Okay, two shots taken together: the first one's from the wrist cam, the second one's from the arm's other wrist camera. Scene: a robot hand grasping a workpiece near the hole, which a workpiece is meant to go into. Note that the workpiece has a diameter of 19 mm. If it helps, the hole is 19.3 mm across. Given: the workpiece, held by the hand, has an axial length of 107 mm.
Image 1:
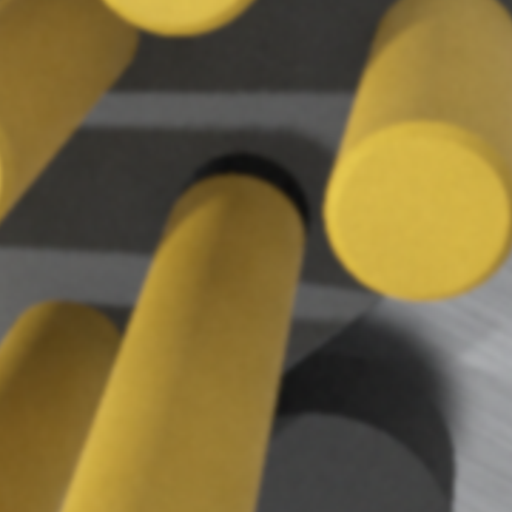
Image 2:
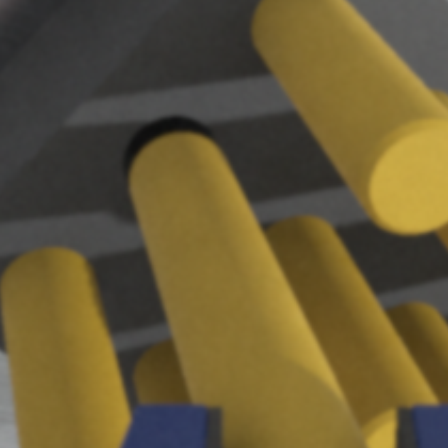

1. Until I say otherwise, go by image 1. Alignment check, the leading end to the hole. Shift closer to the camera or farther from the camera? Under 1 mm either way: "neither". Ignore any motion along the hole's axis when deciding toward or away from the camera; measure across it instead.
neither
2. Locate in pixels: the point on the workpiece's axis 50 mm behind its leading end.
[183, 424]
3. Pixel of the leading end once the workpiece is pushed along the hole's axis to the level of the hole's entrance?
[243, 217]
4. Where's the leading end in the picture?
[235, 234]
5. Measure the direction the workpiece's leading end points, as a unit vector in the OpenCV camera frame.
[0.22, -0.44, 0.87]
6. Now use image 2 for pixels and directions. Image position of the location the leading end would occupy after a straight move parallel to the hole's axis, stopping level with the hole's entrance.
[171, 160]
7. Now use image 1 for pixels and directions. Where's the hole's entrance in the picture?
[243, 216]
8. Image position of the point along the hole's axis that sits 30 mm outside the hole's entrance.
[208, 296]
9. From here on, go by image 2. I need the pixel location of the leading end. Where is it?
[178, 177]
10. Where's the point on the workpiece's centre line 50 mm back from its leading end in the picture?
[228, 304]
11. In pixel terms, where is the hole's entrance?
[171, 160]
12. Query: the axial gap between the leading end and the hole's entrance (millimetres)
7.3 mm
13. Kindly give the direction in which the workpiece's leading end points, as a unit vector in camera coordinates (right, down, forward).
[-0.22, -0.36, 0.91]
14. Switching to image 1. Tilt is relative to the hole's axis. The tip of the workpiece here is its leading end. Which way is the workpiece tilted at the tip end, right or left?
Left
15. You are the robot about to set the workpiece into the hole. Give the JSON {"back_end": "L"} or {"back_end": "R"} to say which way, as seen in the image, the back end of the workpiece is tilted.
{"back_end": "R"}
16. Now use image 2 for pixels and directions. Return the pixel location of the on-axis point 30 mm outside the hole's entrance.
[204, 237]
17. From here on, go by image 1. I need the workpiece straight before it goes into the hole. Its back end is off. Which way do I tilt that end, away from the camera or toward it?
Toward the camera.
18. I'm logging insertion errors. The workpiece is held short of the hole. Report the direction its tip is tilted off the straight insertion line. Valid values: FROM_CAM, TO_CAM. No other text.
TO_CAM
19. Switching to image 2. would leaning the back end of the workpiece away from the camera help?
yes
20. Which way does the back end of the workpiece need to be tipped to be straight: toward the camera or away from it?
The back end needs to be tipped away from the camera.
